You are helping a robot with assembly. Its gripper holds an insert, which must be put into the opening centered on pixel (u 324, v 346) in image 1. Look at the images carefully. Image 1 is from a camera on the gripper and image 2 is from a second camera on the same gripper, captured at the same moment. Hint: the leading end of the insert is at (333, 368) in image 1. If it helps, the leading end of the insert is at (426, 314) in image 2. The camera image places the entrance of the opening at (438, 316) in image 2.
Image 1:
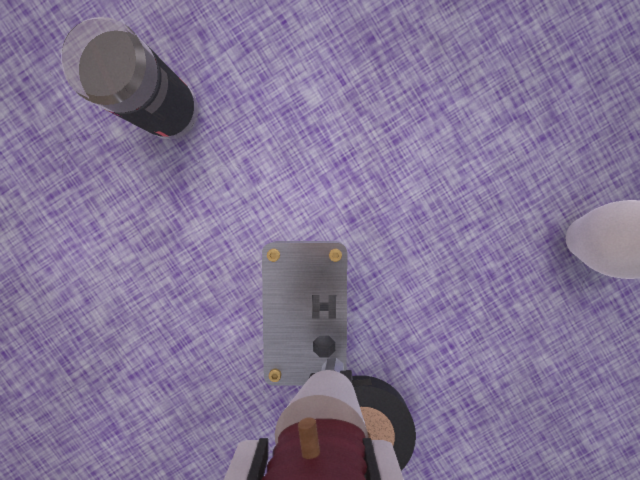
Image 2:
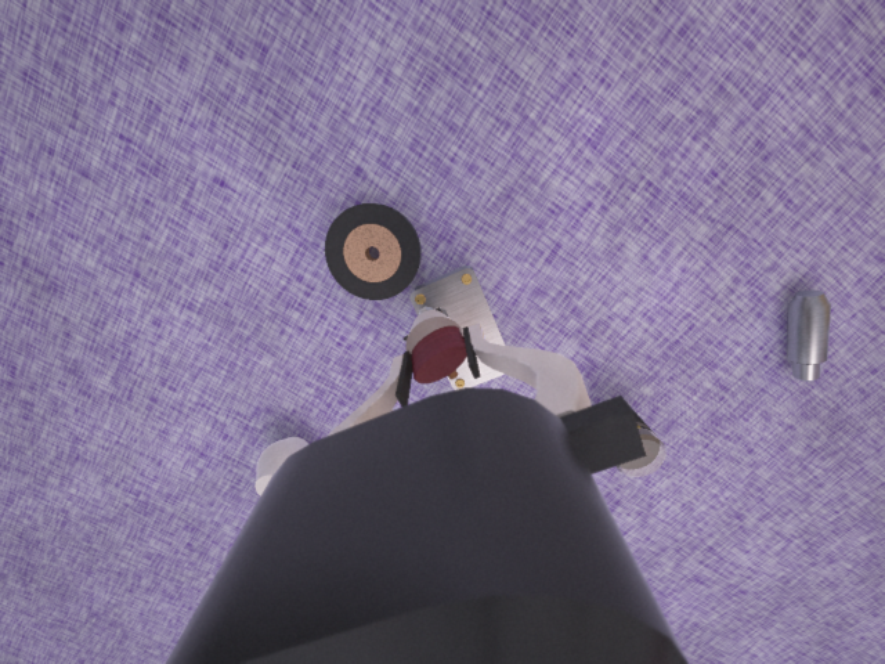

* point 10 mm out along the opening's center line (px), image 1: (324, 357)
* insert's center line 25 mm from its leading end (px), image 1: (327, 401)
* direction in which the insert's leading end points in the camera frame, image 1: [0.13, 0.02, 0.99]
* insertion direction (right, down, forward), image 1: [0.00, -0.07, 1.00]
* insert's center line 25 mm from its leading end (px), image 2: (431, 330)
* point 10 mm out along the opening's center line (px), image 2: (437, 321)
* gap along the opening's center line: 8 mm
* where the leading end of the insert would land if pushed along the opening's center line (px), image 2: (427, 310)
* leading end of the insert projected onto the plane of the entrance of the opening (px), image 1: (332, 358)
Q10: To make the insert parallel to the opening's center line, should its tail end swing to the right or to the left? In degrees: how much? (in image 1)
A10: right, 7 degrees
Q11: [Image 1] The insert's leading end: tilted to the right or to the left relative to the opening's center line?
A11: right
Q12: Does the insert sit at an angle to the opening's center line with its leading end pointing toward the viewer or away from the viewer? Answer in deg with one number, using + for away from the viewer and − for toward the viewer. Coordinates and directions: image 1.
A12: 5
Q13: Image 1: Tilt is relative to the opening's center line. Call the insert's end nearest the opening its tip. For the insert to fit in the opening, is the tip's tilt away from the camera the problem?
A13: Yes
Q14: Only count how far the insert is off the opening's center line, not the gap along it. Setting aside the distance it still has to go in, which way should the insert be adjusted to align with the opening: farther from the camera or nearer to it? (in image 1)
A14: Nearer
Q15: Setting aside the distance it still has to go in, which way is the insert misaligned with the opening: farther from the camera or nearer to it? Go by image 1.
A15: Farther
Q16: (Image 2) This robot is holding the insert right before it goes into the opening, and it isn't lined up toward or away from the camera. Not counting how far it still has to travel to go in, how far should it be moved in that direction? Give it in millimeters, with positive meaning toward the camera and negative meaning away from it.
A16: -3 mm
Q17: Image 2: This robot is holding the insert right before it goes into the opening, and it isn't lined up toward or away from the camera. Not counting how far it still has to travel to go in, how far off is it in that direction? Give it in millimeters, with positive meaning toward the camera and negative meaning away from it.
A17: +3 mm
